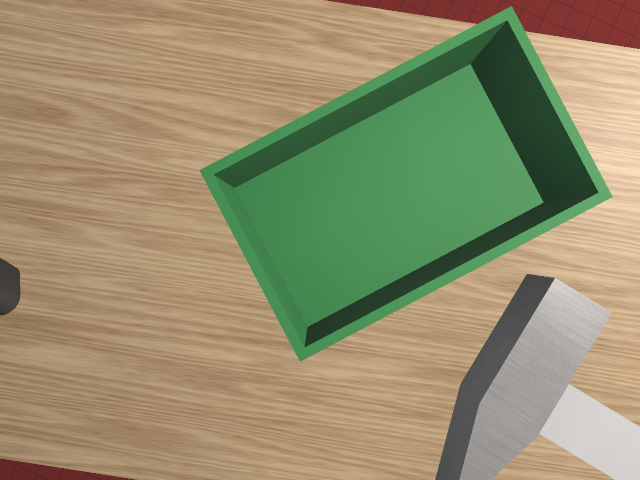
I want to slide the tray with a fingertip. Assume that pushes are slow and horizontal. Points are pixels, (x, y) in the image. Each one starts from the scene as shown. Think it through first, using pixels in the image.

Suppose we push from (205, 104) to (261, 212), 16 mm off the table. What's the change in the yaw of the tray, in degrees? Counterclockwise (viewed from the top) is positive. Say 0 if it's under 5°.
Center of mass: (393, 191)
Looking along the push, its line passes 57 mm right of the center of mass.
Pushing on the right turns it counterclockwise.
Answer: 17

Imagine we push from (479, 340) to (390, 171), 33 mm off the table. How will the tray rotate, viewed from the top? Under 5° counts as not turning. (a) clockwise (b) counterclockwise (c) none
Center of mass: (393, 191)
The line of the push goes through the center of mass.
That leaves almost no lever to turn it.
Answer: c
